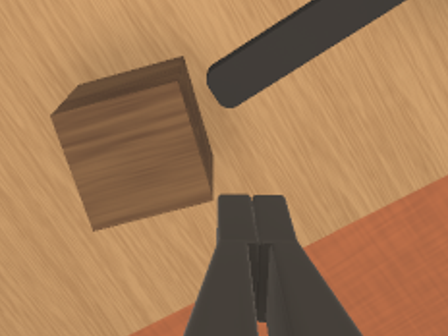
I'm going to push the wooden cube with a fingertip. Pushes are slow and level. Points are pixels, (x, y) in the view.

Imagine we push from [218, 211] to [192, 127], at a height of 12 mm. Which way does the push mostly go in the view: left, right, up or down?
up

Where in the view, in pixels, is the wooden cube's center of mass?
[141, 138]

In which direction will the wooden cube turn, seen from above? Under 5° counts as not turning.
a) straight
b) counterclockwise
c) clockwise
b
